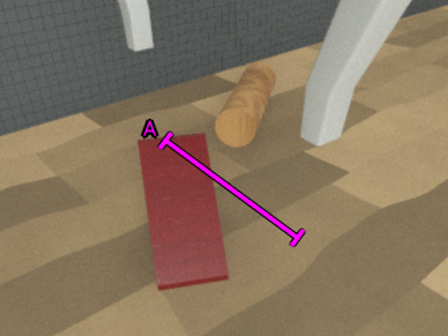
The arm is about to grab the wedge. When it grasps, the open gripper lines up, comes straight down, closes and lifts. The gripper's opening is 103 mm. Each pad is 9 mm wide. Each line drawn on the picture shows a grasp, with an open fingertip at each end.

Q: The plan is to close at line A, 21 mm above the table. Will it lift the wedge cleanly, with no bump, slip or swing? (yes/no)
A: no
